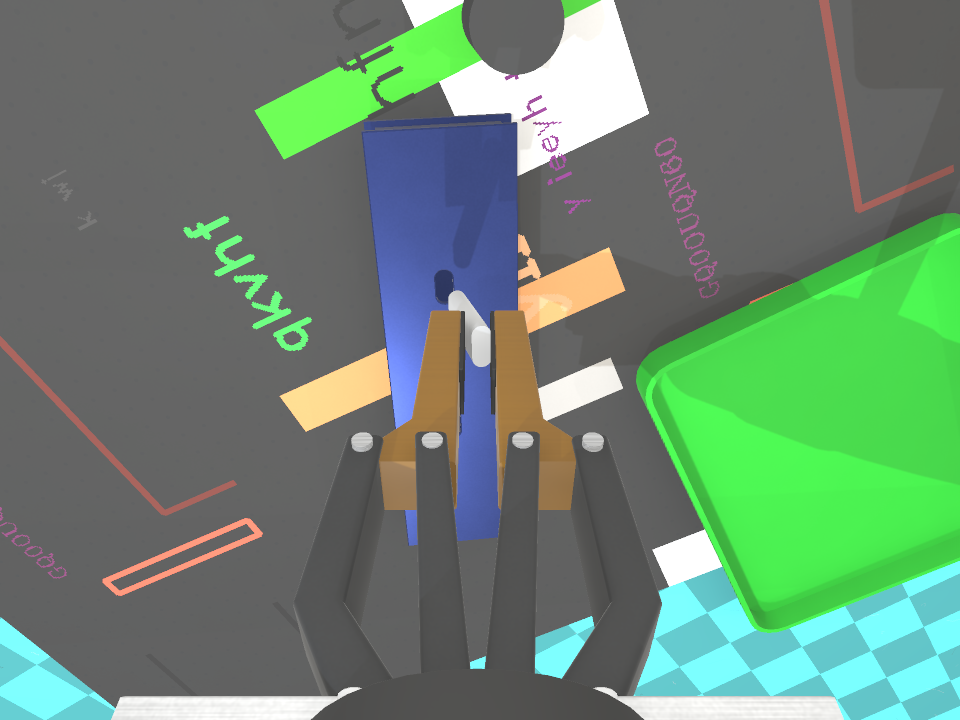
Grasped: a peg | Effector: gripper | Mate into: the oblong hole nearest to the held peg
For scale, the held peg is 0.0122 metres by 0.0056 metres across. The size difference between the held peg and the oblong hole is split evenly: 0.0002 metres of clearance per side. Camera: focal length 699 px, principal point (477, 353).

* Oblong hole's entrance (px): (444, 287)
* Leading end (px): (457, 308)
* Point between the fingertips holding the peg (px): (477, 333)
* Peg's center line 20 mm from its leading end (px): (469, 328)
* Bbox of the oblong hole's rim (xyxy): [435, 270, 453, 303]
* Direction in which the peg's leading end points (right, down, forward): [-0.21, -0.35, 0.91]
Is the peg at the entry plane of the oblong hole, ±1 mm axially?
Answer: No
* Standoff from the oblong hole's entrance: 16.7 mm
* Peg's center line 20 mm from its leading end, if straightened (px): (461, 338)
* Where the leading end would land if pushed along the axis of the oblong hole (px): (453, 287)
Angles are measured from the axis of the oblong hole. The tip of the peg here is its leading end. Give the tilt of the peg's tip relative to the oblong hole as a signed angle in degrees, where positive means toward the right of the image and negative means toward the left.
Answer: -8.0°
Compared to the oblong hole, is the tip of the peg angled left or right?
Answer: Left.
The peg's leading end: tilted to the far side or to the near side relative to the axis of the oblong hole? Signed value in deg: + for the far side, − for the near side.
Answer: 7.8
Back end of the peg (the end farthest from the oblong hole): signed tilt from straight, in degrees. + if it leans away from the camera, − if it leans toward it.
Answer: -7.8°
